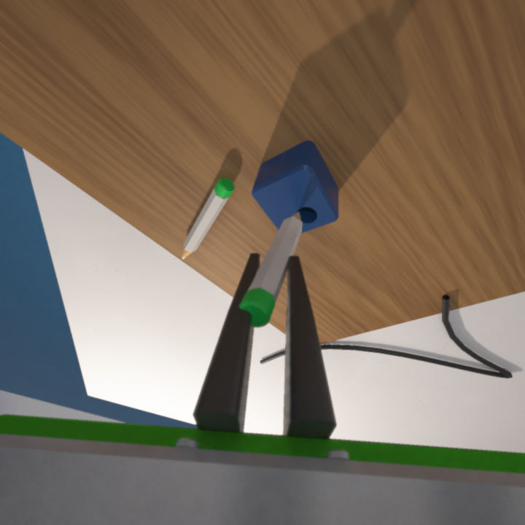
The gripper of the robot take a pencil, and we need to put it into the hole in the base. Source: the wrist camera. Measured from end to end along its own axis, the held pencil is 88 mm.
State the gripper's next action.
Swing the pencil's rear end 6° to the right and 17° further from the camera, pivoting on its leading end. Move the pencil 0.5 cm to the right and 0.1 cm further from the camera. Then slide it straight in.
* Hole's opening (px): x=306, y=215
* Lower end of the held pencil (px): x=298, y=213
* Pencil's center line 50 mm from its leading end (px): x=278, y=257
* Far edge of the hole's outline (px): x=305, y=223
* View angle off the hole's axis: 39°
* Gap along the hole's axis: 0.0 cm
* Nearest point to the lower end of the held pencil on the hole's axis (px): x=306, y=215
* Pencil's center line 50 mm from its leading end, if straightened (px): x=288, y=284
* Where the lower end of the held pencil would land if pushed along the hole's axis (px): x=298, y=212
